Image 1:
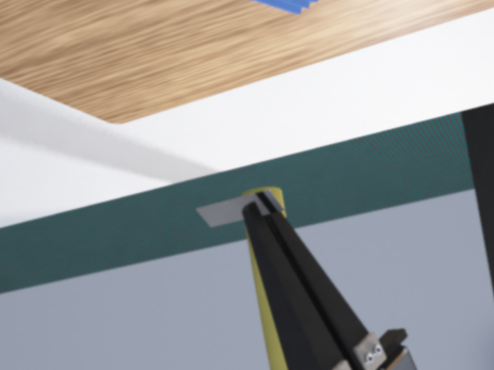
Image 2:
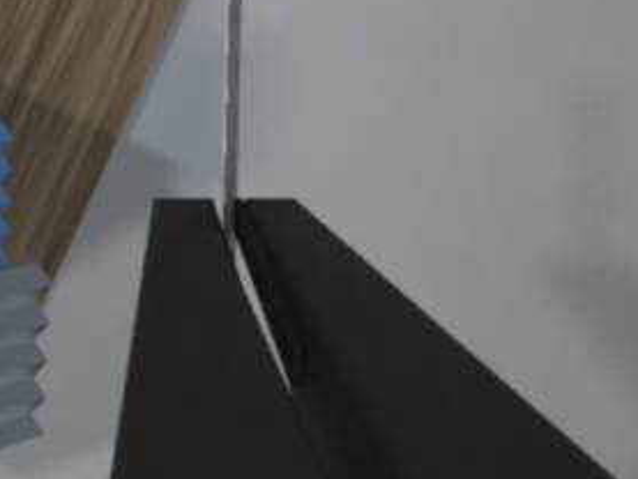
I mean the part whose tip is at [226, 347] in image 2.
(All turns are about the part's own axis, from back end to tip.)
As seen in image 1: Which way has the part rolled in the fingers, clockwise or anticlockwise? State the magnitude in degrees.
Anticlockwise, 16 deg
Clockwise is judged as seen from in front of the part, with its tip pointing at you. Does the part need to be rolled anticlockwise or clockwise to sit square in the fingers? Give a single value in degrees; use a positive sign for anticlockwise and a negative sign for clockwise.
-16
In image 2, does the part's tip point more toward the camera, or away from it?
Away
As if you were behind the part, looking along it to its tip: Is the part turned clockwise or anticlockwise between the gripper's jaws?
Clockwise
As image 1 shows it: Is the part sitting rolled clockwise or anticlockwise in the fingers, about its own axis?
Anticlockwise
